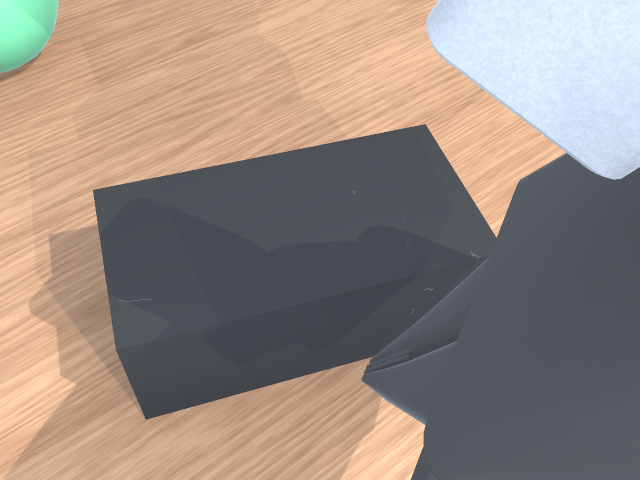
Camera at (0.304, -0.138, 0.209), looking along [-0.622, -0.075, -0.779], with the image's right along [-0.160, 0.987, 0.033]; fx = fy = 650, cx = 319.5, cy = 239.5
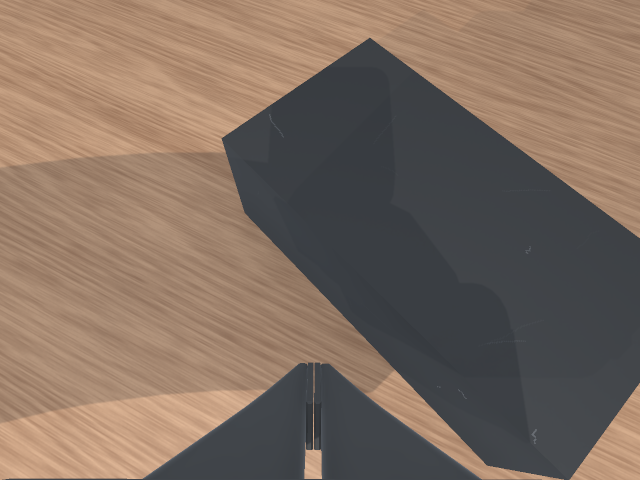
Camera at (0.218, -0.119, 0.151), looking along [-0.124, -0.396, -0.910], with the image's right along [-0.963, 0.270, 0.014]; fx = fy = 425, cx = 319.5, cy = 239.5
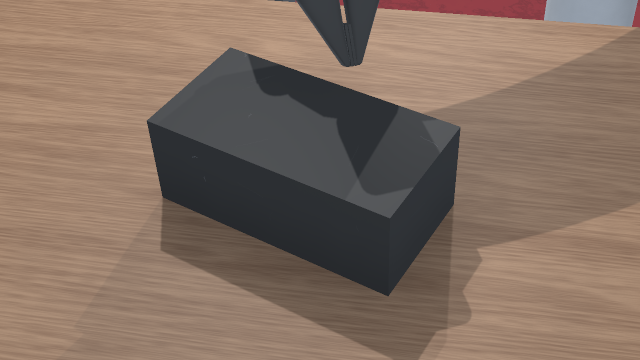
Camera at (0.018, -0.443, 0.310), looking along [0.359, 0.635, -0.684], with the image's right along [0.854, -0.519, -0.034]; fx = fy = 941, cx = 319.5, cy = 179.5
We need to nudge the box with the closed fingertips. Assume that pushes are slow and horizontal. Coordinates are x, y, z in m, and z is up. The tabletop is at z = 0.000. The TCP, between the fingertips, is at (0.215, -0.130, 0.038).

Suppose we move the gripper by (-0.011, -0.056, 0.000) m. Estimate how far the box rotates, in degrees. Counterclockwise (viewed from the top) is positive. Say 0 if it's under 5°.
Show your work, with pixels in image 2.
The push goes from (313, 382) to (299, 187).
In image 2, it goes mostly up.
The center of mass is at (426, 242). Projected to the push's height, it's at (438, 222).
The push's line passes left of the center of mass.
Pushing up, left of the center of mass, turns it clockwise.
Answer: -13

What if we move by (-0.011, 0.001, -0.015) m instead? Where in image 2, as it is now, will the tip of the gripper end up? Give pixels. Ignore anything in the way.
(351, 380)

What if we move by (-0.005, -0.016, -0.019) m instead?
(316, 330)

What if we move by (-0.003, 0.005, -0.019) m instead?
(328, 405)

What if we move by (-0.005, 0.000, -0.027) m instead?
(329, 387)

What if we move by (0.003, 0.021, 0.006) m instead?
(324, 478)

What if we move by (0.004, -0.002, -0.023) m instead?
(298, 388)
